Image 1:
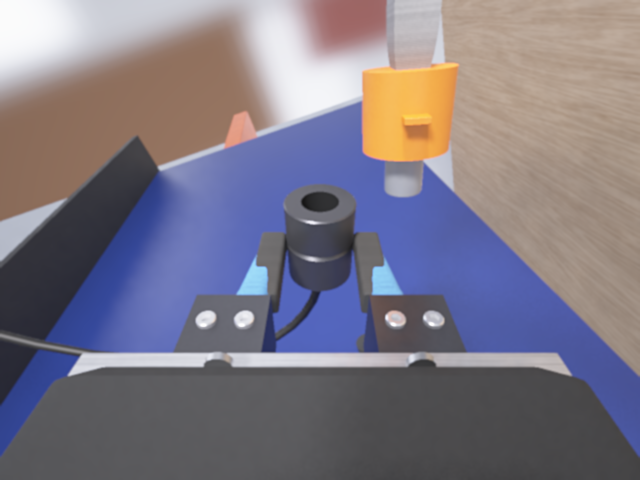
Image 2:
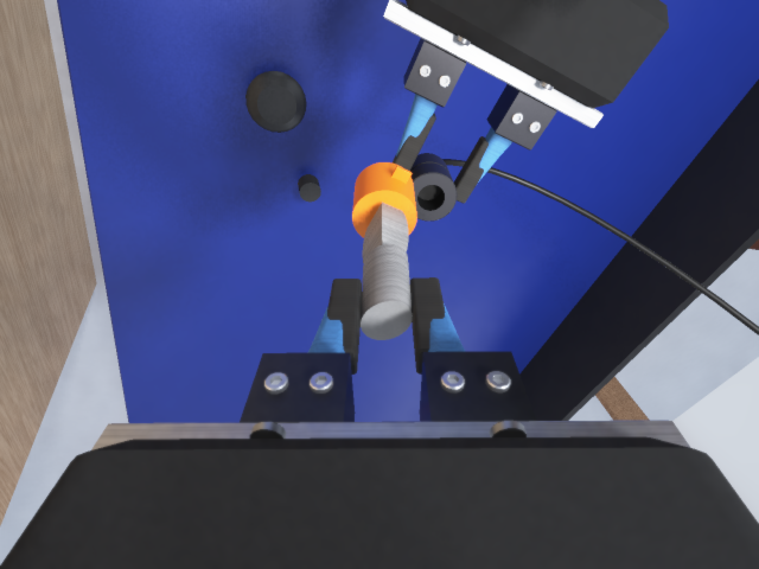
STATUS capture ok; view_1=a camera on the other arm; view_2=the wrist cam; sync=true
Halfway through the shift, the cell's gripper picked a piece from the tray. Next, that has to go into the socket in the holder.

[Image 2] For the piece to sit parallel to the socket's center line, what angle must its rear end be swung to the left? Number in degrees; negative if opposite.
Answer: -1
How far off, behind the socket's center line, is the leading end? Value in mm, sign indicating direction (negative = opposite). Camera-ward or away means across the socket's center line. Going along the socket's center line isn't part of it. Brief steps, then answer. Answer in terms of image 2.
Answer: Image 2: leading end at (383, 173), socket at (431, 198)
Image 1: leading end at (402, 190), socket at (320, 201)
Let g be the gap along the axis, d the offset away from image 2's camera, and s the offset to the right in image 2
s ≈ -17.5 mm
In image 2 it looks -14.2 mm out along the axis: 0.39 g + 0.91 d + 0.12 s = -14.2
In image 1 it looks 3.1 mm out along the axis: 0.84 g + 0.44 d - 0.3 s = 3.1
Solving: g = 5.7 mm, d = -15.7 mm
=> -15.7
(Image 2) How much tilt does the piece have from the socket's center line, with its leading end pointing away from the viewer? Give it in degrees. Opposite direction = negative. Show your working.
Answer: If it were straight, the piece would be seen about 19° from end-on
It's seen about 28° from end-on
Its rear end leans 28 - 19 = 9° away from the viewer, so its leading end points toward the viewer
=> -9
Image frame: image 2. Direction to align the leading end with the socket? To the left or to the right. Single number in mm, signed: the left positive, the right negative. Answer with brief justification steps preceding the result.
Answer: Leading end at (383, 173), socket at (431, 198)
Gap along the axis ≈ 5.7 mm
Pushed straight in, it lands at (383, 169)
Its miss has a component of 42.7 px to the left
Scale that way ≈ 2.43 px/mm
Offset = 42.7 / 2.43 = 17.6 mm
=> -17.6
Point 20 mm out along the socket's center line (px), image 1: (320, 136)
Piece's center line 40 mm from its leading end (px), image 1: (411, 21)
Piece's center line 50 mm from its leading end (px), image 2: (385, 255)
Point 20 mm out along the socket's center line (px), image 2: (436, 218)
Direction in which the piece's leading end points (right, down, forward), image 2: [0.00, -0.69, 0.72]
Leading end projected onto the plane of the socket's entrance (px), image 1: (399, 207)
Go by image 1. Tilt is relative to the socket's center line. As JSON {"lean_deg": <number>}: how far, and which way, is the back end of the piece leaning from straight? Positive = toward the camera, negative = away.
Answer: {"lean_deg": -8}
